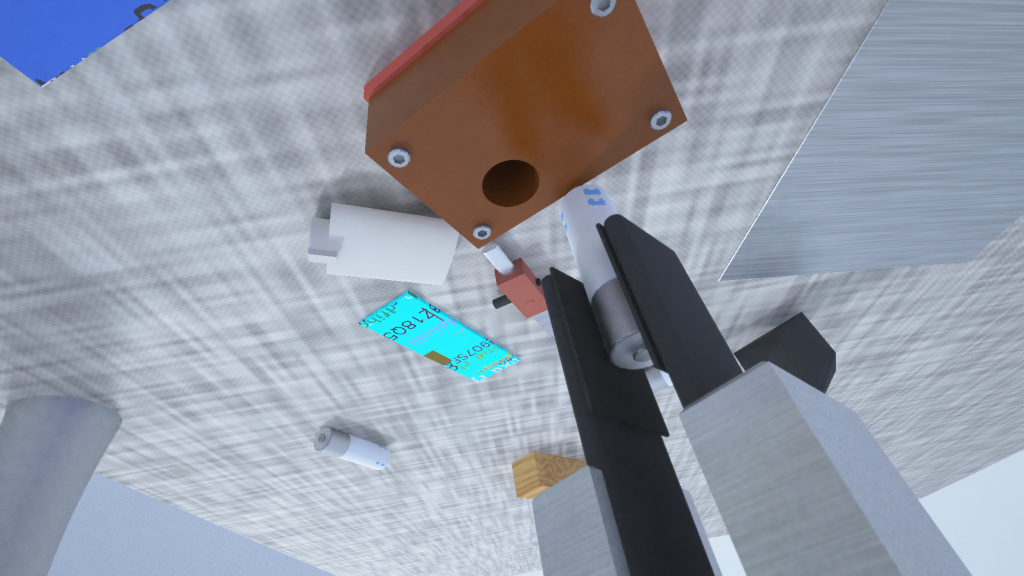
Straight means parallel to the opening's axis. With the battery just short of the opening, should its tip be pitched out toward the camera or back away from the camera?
Out toward the camera

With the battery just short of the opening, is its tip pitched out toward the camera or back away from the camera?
Back away from the camera

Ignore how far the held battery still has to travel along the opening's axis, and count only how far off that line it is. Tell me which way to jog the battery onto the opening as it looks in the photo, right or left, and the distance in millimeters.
Left, 17 millimeters

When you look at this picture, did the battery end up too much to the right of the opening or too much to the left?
right

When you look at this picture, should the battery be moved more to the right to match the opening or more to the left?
left

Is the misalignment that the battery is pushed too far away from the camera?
Yes
